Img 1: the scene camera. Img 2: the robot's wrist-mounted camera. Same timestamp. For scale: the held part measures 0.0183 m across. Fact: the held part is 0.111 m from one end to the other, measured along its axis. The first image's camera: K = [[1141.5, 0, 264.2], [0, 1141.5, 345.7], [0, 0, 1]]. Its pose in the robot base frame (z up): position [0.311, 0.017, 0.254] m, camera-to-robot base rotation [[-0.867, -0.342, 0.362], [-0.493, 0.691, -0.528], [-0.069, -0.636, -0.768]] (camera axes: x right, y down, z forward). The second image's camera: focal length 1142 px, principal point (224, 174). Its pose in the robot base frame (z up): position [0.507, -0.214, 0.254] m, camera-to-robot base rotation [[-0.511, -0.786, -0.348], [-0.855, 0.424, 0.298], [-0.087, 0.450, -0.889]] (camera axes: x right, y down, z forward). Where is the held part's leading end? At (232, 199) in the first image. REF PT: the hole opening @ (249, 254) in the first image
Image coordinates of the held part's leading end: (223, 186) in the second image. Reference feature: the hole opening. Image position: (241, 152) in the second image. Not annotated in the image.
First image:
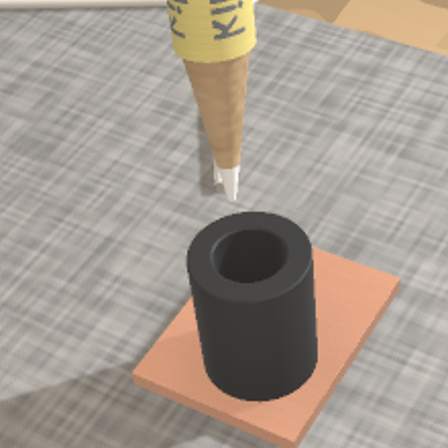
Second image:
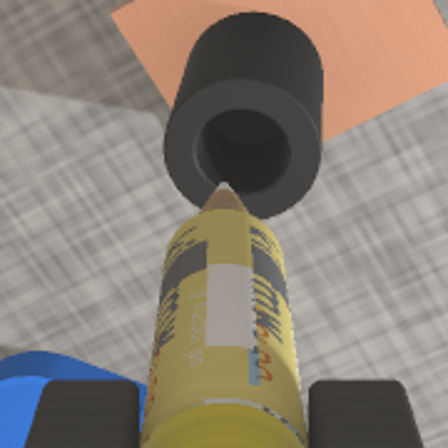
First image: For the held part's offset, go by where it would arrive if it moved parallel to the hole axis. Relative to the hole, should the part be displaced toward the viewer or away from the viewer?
Toward the viewer
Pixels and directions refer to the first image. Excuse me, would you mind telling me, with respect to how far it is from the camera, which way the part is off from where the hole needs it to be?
Too far from the camera
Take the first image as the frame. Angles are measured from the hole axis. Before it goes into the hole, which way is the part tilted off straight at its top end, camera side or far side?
Far side
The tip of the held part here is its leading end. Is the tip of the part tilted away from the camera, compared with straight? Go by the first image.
No
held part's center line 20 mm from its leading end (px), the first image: (223, 125)
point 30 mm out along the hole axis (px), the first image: (238, 165)
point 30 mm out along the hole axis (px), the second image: (229, 225)
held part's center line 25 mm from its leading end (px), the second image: (223, 231)
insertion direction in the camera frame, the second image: [0.09, -0.45, 0.89]
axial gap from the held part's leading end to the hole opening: 18.7 mm
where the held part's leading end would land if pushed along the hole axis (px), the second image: (232, 144)
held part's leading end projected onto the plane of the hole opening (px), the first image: (238, 253)
